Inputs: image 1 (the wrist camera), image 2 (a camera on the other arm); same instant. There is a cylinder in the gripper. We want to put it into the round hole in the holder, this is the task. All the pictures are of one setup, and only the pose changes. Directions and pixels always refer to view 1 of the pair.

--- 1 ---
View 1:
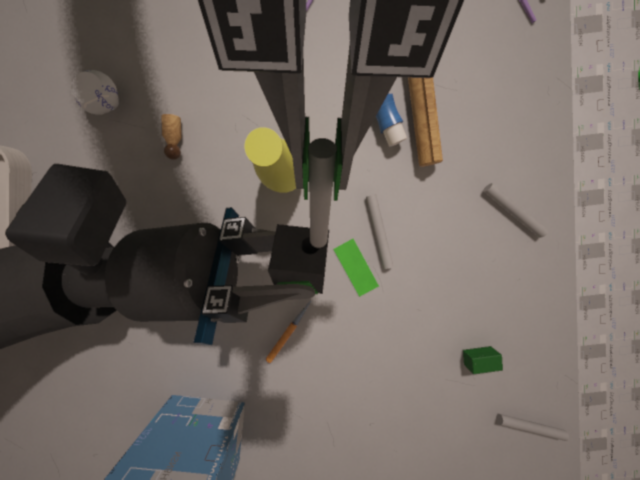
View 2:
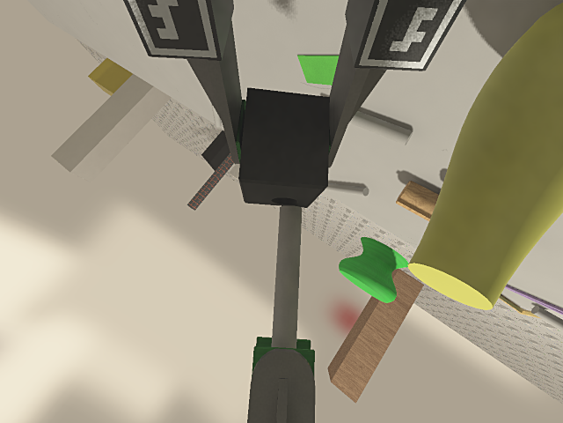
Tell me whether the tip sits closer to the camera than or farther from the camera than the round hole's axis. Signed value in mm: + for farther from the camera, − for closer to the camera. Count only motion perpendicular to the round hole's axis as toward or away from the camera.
2.8
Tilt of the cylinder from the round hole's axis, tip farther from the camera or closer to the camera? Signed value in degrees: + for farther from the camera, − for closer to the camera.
0
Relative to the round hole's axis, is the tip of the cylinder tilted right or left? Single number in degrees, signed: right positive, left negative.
0
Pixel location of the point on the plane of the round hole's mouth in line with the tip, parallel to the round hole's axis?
(318, 241)

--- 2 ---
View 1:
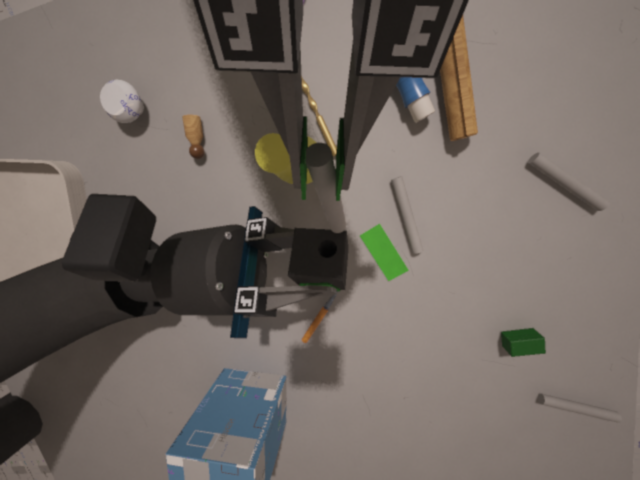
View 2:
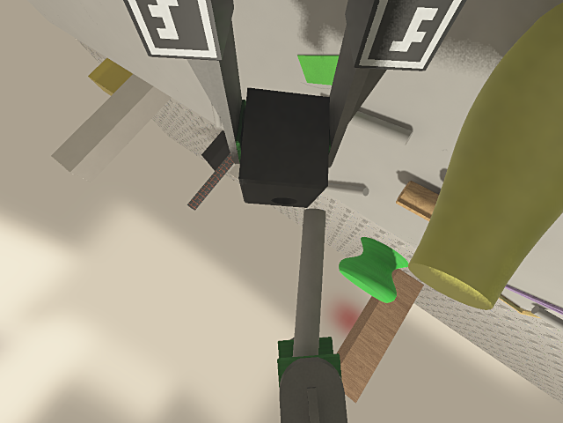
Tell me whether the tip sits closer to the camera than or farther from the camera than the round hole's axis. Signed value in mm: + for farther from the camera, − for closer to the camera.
11.3
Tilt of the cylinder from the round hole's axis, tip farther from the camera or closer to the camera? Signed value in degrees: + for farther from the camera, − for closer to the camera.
2
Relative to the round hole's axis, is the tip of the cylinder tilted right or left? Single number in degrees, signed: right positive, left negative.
2
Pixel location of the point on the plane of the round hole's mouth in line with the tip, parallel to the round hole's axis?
(338, 226)

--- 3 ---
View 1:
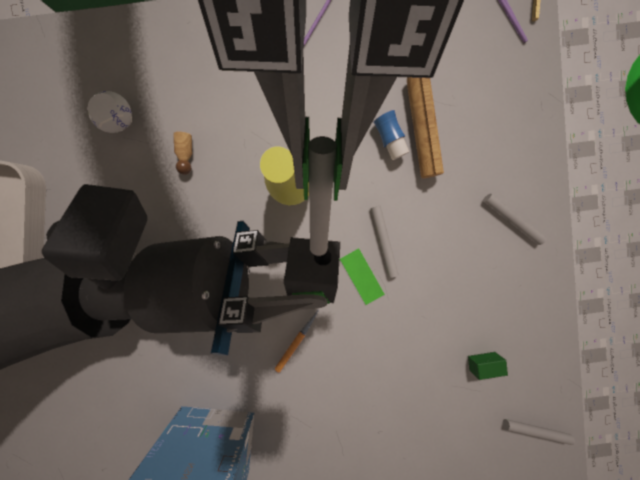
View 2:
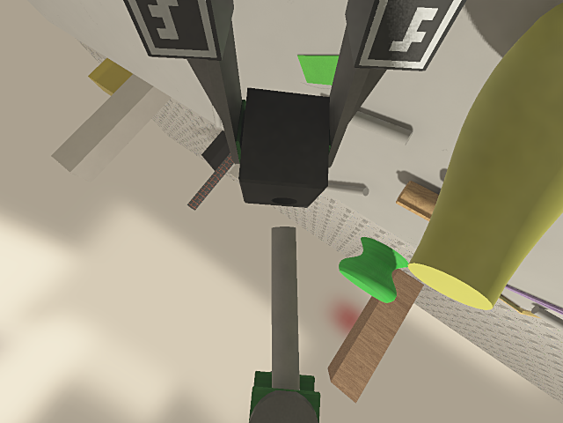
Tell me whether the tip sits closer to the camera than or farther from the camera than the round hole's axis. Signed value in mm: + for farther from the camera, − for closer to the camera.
0.1
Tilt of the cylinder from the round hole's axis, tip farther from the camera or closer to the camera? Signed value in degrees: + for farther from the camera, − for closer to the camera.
-4
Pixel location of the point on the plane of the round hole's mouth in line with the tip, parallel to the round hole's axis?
(318, 256)

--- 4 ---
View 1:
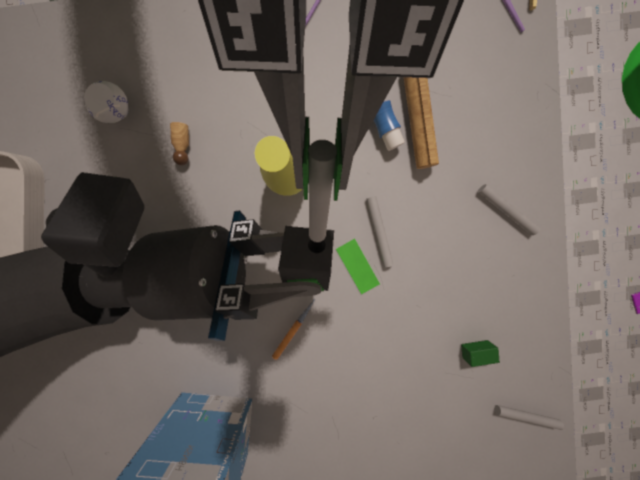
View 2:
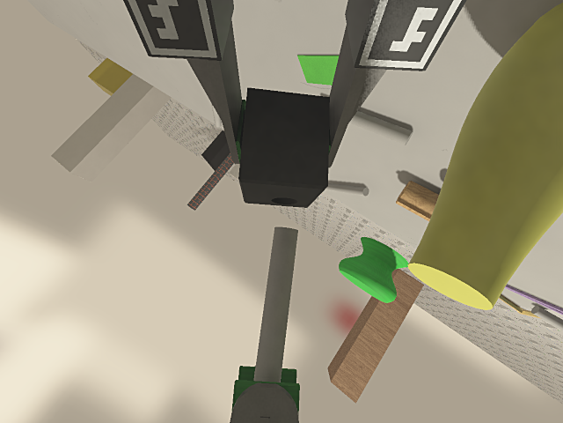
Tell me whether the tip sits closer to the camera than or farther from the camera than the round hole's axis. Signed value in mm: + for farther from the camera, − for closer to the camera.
1.4
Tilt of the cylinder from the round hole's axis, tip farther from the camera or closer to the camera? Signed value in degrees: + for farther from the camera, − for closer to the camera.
4
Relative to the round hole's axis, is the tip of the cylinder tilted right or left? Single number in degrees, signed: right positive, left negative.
-1
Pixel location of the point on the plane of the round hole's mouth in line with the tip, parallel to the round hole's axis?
(317, 243)
